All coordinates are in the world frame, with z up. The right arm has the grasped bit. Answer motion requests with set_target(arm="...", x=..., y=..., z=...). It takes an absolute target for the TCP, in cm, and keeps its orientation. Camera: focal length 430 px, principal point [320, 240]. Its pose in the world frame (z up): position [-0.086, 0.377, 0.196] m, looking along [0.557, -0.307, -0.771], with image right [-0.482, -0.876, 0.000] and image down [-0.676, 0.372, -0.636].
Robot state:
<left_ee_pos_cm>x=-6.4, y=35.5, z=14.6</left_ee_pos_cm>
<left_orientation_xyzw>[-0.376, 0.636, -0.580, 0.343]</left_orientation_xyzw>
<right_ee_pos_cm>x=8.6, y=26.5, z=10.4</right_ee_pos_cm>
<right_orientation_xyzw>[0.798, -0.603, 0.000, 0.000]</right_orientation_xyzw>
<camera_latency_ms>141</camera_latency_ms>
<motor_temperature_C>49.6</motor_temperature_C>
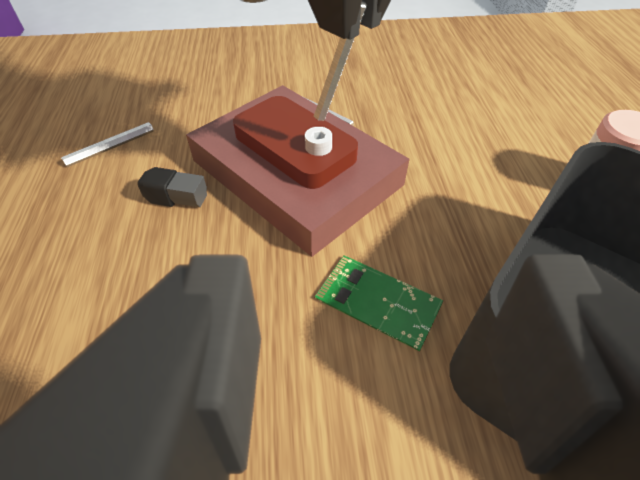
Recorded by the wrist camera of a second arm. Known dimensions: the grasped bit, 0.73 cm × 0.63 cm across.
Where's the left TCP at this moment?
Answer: x=-6.4, y=35.5, z=14.6
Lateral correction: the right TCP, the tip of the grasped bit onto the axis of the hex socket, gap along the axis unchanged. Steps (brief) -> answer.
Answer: Now at x=8.6, y=26.5, z=10.4
Move by x=0.0, y=0.1, z=0.0
x: 8.6 + 0.0 = 8.6
y: 26.5 + 0.1 = 26.6
z: 10.4 + 0.0 = 10.4
Answer: set_target(arm="right", x=8.6, y=26.6, z=10.4)
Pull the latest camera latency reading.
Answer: 141 ms
